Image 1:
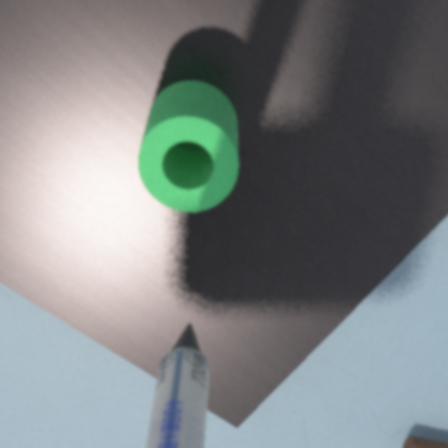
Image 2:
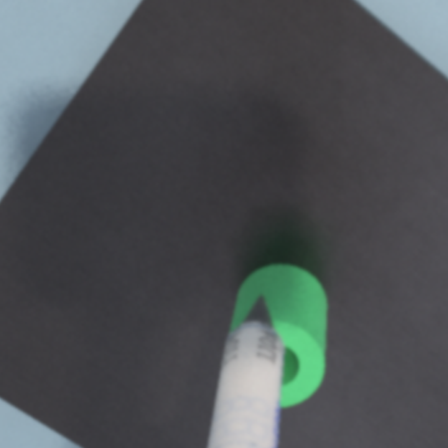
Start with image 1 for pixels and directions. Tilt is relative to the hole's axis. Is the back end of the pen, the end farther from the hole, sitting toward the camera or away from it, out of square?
Toward the camera
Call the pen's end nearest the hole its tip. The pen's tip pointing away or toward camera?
away
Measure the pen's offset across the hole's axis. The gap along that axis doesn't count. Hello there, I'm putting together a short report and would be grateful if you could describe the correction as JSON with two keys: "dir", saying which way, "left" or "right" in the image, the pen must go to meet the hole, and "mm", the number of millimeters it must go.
{"dir": "left", "mm": 3.3}
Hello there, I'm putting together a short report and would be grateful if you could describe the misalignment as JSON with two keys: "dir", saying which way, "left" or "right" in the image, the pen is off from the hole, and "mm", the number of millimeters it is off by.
{"dir": "right", "mm": 3.3}
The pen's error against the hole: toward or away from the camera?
Away
